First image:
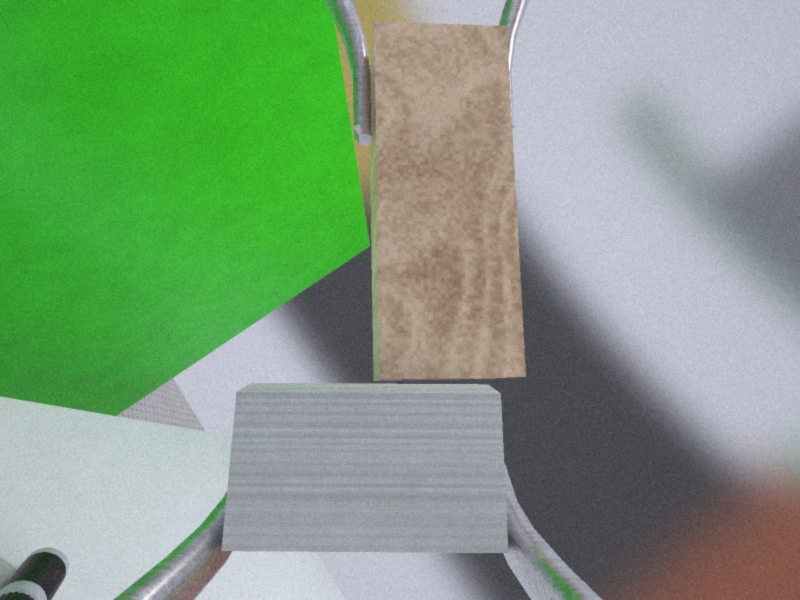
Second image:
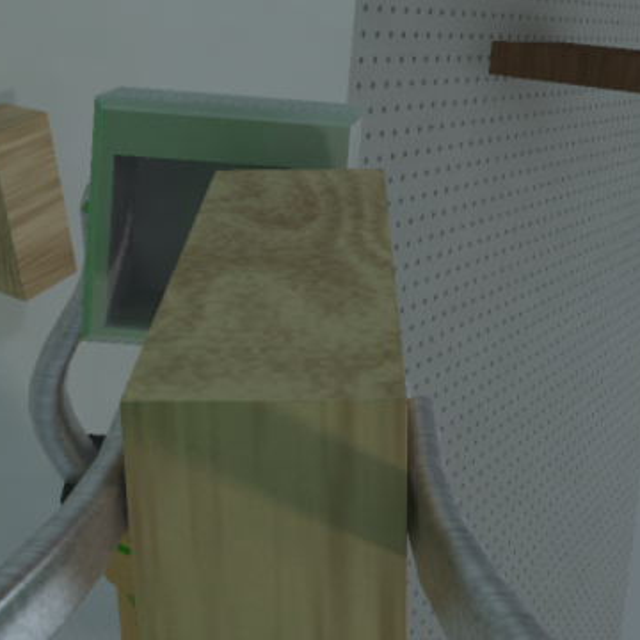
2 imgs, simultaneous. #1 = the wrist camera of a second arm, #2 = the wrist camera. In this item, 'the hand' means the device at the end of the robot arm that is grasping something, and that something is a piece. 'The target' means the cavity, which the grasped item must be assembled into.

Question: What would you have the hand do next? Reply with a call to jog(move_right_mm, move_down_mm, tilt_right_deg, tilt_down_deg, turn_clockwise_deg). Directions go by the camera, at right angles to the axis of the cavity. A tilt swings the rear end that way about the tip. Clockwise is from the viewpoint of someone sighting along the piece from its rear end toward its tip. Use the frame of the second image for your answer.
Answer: jog(-22.1, 1.1, 2, -9, 5)
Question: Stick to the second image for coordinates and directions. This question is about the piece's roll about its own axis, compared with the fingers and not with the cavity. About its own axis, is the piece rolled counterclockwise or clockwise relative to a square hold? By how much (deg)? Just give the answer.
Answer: Counterclockwise, 3 deg
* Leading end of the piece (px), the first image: [442, 379]
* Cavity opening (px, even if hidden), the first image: [355, 397]
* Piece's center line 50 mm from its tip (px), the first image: [435, 193]
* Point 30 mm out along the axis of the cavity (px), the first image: [359, 284]
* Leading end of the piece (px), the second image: [301, 247]
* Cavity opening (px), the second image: [196, 248]
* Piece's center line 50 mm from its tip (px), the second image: [286, 368]
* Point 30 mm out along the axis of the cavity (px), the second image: [179, 284]
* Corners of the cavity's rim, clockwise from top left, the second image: [114, 154], [291, 167], [278, 339], [103, 327]
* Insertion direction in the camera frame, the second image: [-0.01, -0.08, 1.00]
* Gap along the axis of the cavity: 5.2 mm
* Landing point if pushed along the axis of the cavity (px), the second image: [301, 242]
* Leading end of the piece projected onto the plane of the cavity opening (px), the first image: [442, 399]
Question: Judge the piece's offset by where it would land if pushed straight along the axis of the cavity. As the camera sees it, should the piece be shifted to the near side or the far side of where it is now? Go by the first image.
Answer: the near side
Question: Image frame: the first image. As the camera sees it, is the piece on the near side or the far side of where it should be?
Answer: the far side
